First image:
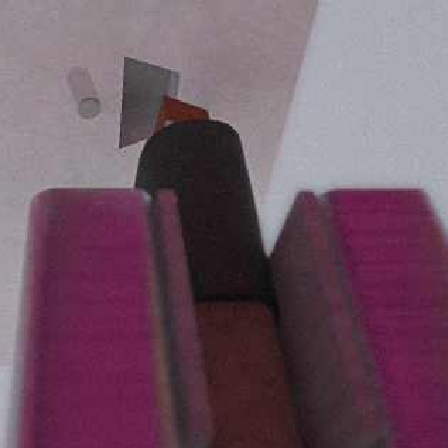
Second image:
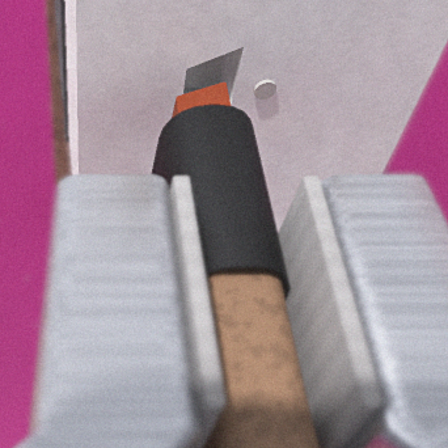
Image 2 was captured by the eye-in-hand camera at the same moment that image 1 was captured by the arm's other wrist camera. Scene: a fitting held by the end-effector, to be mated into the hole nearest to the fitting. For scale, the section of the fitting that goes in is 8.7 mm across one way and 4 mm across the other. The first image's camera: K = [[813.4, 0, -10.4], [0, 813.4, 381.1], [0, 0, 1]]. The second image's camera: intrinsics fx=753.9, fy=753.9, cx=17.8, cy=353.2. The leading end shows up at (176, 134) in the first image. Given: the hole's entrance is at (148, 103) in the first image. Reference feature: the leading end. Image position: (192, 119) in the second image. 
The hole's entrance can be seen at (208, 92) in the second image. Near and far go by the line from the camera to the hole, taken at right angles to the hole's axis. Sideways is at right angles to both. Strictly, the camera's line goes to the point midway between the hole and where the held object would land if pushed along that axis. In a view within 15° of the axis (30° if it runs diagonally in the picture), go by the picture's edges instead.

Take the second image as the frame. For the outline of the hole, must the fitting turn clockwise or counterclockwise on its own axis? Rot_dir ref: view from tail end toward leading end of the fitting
counterclockwise
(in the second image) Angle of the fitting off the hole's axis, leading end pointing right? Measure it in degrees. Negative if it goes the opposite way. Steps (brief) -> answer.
Leading end at (192, 119)
30 mm back along its center line: (243, 414)
If it were straight, that would be at (251, 421)
The difference has a component of 6.0 px left
At about 14.65 px/mm, that's 6.0 / 14.65 = 0.4 mm
Its tail end leans asin(0.4 / 30) = 1° that way, so its leading end points right
Answer: 1
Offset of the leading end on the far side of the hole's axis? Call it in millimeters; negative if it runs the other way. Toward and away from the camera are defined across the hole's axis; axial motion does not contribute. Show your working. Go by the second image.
The second image: leading end at (192, 119), hole at (208, 92)
The first image: leading end at (176, 134), hole at (148, 103)
Let g be the gap along the axis, d the offset away from the second image's camera, and s the offset to the right in the second image
s ≈ -1.9 mm
In the second image it looks 1.8 mm out along the axis: 0.69 g + 0.72 d + 0.01 s = 1.8
In the first image it looks 2.8 mm out along the axis: 0.62 g - 0.78 d + 0.07 s = 2.8
Solving: g = 3.6 mm, d = -0.9 mm
Answer: -0.9
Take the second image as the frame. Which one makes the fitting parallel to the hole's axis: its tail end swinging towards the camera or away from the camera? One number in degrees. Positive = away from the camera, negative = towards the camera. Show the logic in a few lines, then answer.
If it were straight, the fitting would be seen about 45° from end-on
It's seen about 43° from end-on
Its tail end leans 45 - 43 = 2° towards the camera, so its leading end points away from the camera
Answer: 2
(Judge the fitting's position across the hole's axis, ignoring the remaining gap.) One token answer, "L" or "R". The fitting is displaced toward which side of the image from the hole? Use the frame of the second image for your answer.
L
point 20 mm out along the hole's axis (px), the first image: (170, 279)
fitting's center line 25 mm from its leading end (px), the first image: (219, 386)
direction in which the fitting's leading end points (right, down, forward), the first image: [0.00, -0.85, 0.52]
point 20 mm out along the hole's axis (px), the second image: (246, 266)
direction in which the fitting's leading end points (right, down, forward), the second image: [0.00, -0.85, 0.52]
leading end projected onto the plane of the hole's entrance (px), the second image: (186, 91)
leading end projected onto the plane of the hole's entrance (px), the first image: (172, 106)
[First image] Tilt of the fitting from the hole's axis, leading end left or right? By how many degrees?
left, 1°
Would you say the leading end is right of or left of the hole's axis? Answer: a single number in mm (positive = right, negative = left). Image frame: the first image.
1.9
